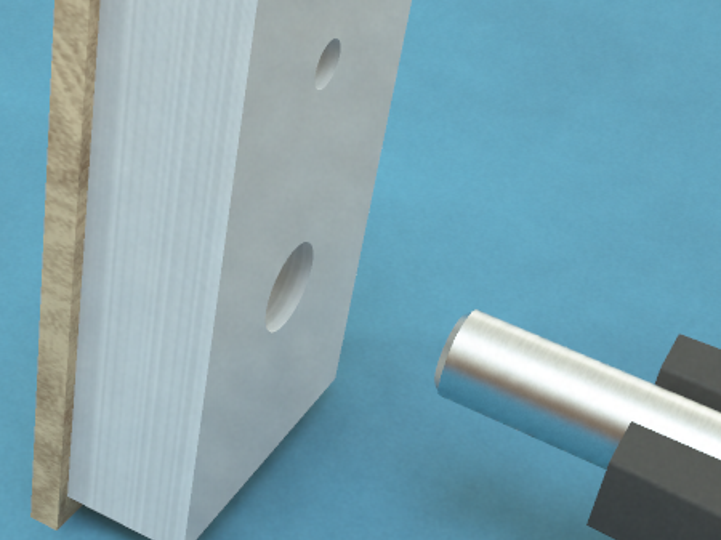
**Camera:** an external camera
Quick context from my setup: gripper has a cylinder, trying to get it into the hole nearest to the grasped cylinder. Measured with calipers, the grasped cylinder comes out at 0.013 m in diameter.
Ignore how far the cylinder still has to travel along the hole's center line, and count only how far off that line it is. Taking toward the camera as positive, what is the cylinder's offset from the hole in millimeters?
-8.3 mm

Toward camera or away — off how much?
8.3 mm away from the camera.
